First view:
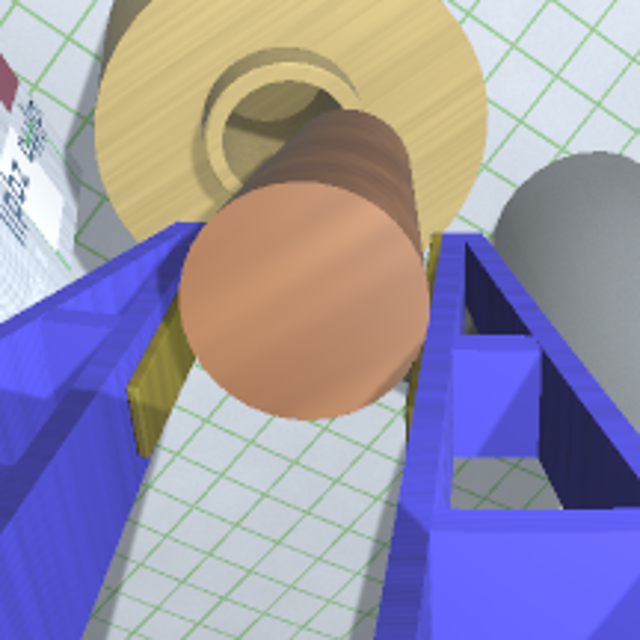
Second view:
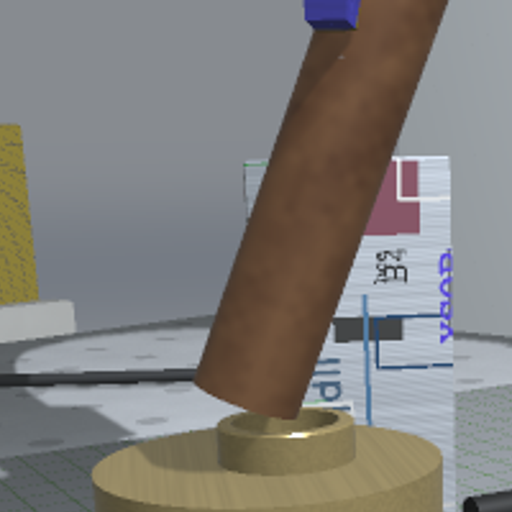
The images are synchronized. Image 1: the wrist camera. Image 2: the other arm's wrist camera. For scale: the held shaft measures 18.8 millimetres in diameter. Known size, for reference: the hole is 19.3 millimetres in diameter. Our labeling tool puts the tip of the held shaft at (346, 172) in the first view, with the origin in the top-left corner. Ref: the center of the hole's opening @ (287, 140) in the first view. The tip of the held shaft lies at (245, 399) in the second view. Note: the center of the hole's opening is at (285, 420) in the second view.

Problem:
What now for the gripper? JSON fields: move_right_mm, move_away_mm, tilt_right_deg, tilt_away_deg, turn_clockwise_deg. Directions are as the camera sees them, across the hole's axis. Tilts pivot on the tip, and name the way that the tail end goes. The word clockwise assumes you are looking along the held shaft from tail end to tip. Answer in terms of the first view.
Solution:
{"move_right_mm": -6.9, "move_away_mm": -5.3, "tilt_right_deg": 6, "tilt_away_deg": 22, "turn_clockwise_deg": 0}
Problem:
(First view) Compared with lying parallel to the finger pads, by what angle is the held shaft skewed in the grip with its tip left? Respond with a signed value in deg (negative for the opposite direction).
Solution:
6.2
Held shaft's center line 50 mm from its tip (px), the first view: (327, 232)
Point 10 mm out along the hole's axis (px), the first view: (295, 170)
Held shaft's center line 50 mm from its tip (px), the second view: (345, 116)
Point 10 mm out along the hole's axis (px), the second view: (282, 364)
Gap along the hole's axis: 5 mm
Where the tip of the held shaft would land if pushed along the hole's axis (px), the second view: (247, 428)
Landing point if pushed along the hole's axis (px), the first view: (341, 157)
